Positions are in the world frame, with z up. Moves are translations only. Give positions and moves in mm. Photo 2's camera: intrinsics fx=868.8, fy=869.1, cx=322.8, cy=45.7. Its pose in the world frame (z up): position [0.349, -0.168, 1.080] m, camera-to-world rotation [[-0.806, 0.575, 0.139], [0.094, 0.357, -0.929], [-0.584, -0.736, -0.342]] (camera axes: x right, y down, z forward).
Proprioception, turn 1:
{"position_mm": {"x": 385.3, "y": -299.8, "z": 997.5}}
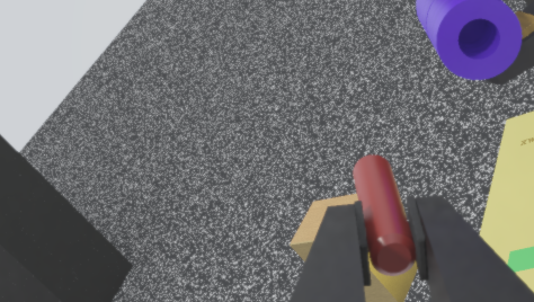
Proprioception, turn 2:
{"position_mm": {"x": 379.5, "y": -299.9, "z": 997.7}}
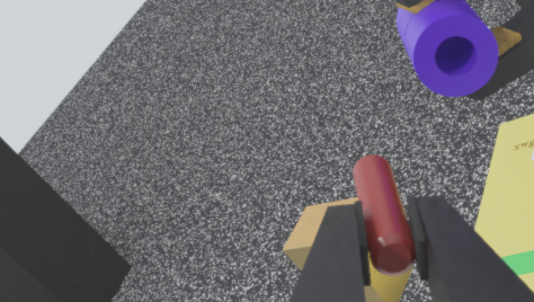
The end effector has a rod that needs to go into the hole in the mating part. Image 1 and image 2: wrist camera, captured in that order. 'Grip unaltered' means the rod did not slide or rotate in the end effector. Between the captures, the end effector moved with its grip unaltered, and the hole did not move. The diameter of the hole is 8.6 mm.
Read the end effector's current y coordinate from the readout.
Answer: -299.9 mm
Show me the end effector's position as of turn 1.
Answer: {"x": 385.3, "y": -299.8, "z": 997.5}
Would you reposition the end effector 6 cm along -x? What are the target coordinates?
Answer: {"x": 319.5, "y": -299.9, "z": 997.7}
